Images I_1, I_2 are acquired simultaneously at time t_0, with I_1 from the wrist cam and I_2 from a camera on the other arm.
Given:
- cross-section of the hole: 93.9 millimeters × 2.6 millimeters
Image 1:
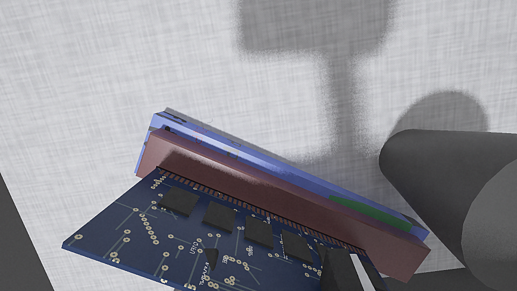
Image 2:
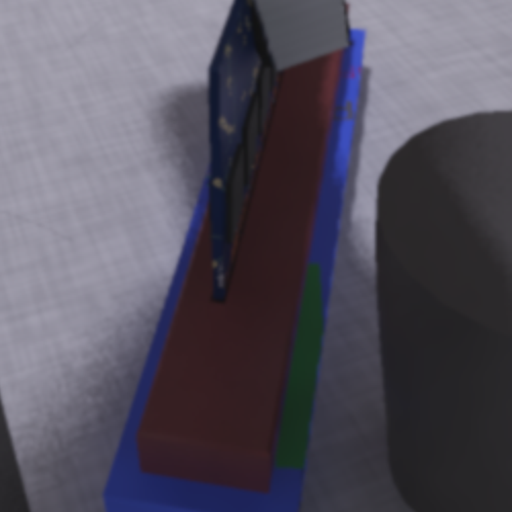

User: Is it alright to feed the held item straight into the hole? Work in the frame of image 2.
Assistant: Yes. It's lined up and straight, so slide it straight in.
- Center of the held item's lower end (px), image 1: (265,212)
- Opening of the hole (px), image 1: (265,212)
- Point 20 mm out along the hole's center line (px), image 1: (267,245)
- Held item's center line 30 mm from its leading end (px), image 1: (268,269)
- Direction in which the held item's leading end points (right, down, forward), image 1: [0.00, -0.25, 0.97]
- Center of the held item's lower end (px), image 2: (263,127)
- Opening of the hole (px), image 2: (263,128)
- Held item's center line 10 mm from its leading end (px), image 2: (264,86)
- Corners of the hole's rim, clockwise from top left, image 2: (288,12), (298,13), (226,297), (211,295)
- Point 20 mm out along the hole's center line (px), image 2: (265,42)
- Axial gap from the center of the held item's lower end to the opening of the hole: 0.2 mm
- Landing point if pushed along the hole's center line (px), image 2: (263,128)
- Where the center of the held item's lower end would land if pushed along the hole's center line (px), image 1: (265,212)
